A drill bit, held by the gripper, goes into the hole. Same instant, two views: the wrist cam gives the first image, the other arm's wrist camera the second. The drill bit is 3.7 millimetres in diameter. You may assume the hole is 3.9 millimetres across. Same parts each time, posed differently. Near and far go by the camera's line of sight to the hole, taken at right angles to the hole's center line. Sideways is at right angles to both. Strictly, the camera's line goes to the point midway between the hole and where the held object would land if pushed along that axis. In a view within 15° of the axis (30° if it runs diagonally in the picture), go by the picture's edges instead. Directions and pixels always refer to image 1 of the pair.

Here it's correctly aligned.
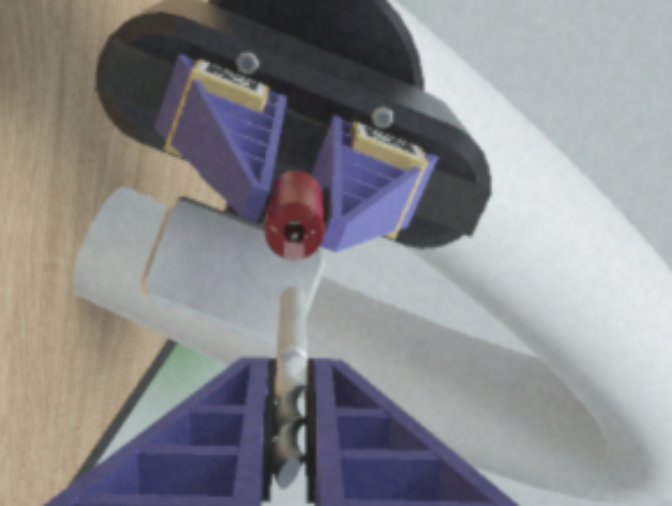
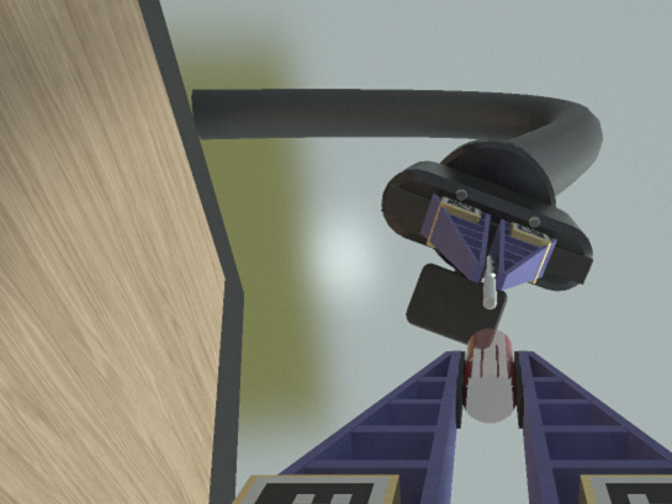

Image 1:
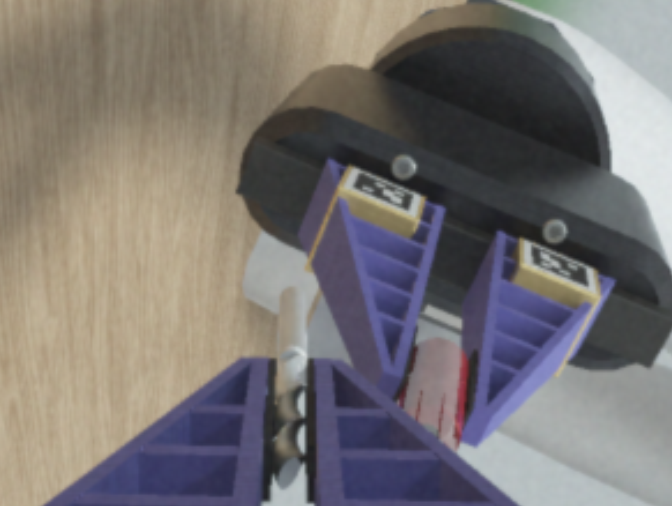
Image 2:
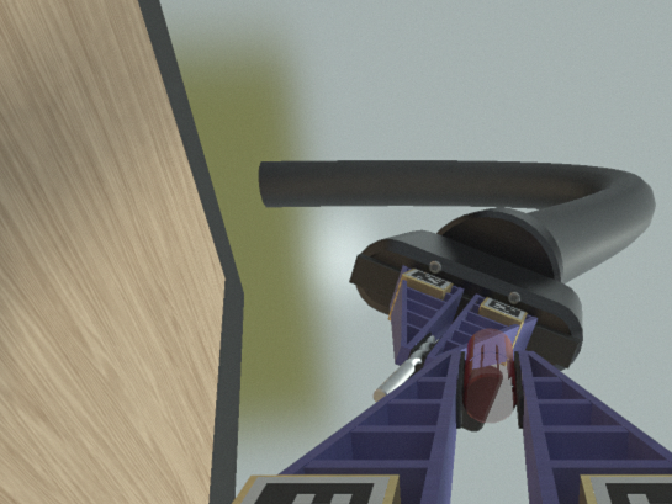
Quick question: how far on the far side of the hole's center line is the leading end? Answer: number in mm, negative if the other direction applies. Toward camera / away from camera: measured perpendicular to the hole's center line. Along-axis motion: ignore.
-15.6
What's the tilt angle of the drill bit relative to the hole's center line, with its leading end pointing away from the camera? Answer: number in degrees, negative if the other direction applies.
5
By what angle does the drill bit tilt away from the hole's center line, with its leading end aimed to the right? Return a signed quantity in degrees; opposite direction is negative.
-9
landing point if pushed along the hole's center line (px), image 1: [296, 292]
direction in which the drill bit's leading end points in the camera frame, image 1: [0.01, -0.37, 0.93]

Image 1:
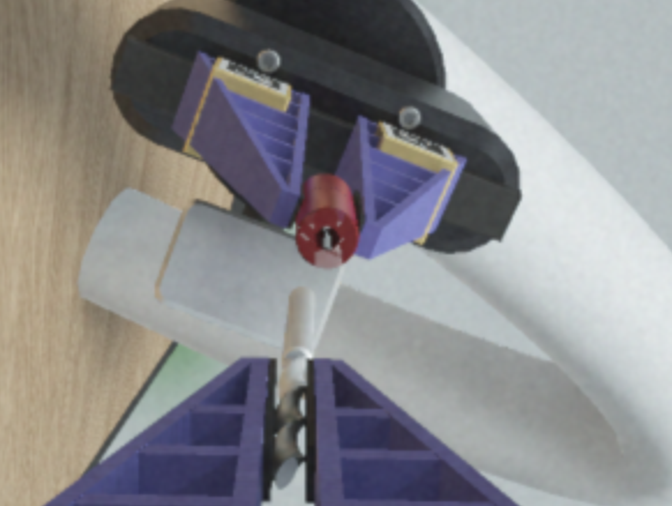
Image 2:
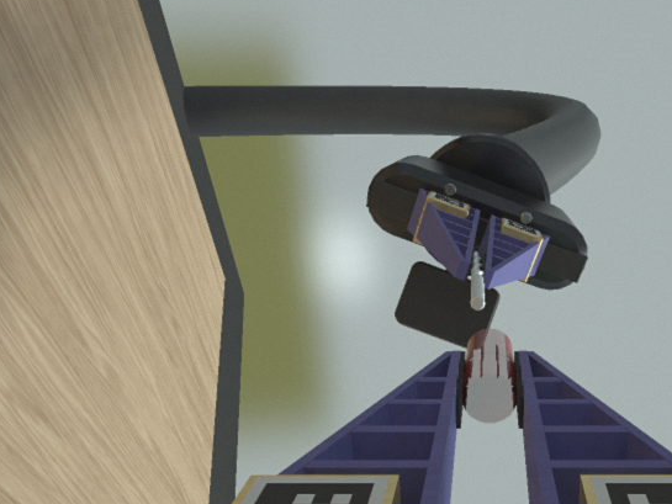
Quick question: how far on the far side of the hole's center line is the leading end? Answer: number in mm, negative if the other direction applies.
1.5
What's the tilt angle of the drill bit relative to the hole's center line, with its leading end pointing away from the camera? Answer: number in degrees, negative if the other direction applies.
0
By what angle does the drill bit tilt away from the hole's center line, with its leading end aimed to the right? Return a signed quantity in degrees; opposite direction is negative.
2
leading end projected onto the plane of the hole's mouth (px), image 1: [302, 249]
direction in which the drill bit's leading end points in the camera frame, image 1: [0.04, -0.37, 0.93]

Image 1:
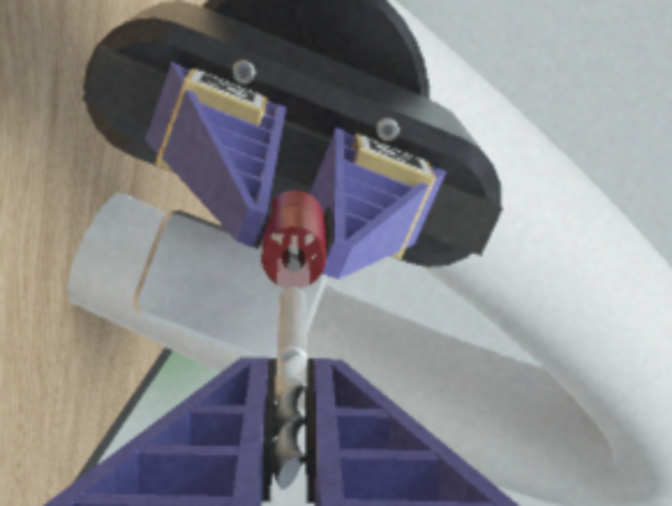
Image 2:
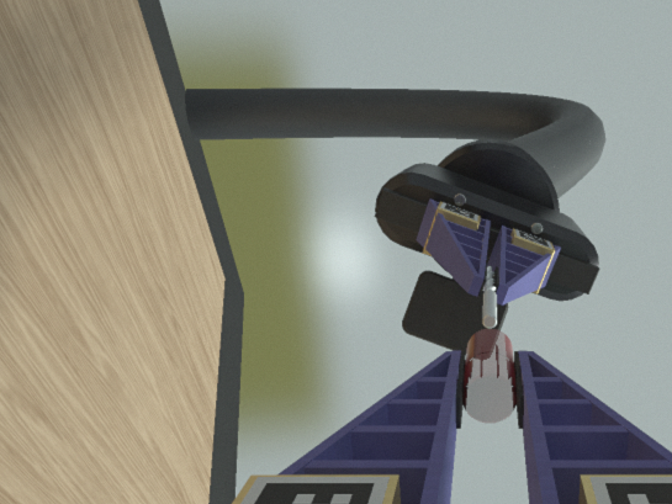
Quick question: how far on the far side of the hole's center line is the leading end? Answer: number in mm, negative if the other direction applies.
0.0
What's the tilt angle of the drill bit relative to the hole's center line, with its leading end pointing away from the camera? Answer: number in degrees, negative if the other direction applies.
0
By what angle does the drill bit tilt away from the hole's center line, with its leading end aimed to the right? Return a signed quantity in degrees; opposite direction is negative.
0
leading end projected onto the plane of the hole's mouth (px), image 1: [293, 259]
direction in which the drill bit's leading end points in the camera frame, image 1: [0.01, -0.37, 0.93]

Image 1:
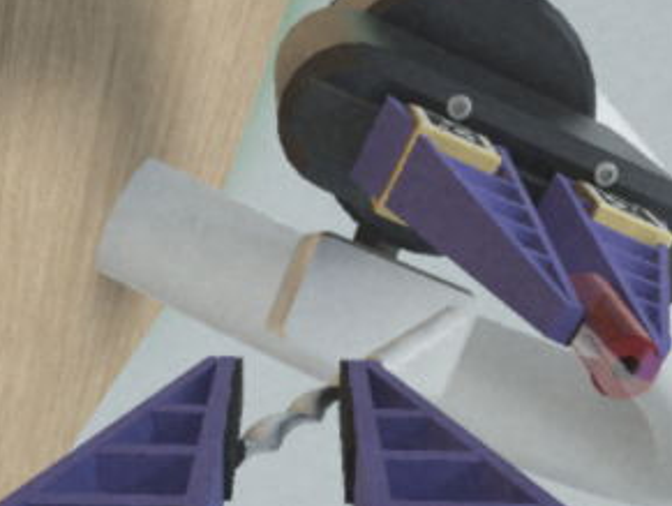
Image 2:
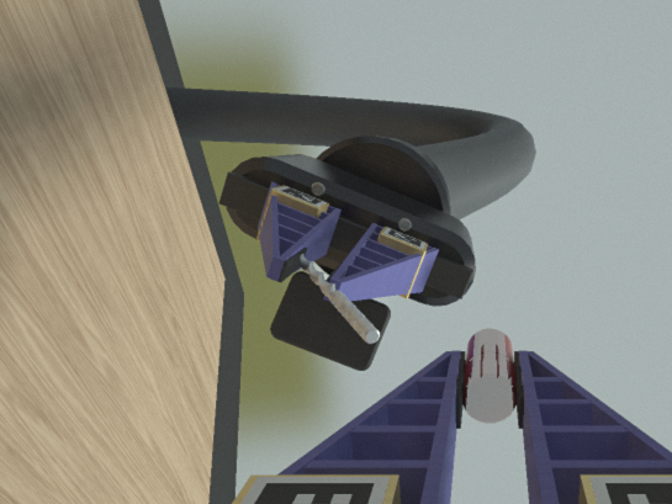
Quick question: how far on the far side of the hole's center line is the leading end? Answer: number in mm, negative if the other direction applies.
-19.7
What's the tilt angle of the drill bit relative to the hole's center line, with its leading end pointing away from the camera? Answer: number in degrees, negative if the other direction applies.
22
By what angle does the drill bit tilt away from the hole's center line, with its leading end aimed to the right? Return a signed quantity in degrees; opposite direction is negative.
24
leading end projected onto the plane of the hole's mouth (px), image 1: [452, 315]
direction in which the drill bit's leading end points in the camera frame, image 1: [0.50, -0.29, 0.82]
